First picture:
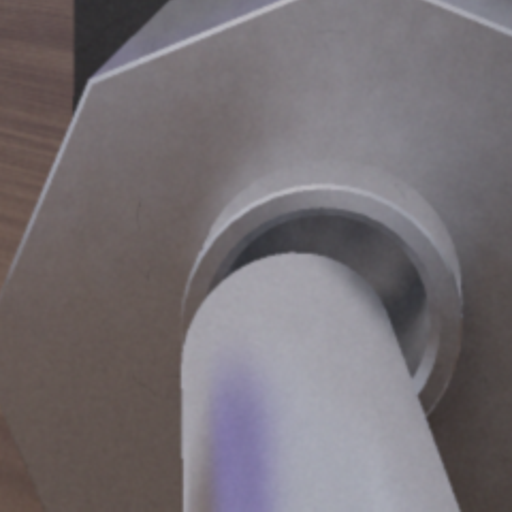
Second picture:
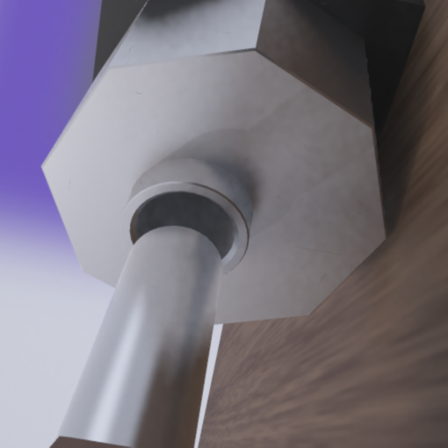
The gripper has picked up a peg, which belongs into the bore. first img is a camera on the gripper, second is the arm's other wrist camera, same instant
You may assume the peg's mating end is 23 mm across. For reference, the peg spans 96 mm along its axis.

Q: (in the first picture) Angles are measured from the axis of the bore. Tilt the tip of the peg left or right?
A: Right
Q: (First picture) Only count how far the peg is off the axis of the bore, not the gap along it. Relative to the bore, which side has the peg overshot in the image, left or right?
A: Left
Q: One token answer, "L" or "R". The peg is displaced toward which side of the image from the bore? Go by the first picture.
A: L
